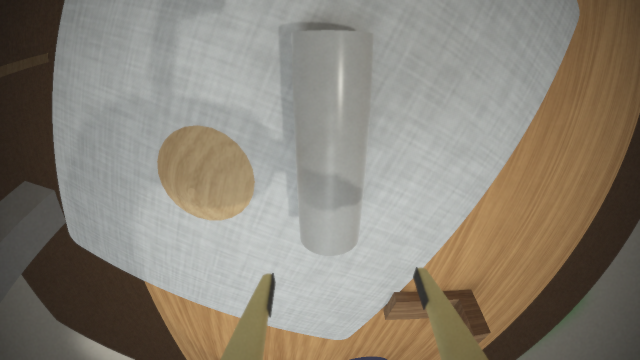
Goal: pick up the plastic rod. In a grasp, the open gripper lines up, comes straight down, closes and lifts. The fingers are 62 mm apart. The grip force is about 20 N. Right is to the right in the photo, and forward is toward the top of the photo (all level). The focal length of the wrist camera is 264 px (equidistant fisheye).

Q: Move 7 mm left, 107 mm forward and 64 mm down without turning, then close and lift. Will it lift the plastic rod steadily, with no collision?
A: No
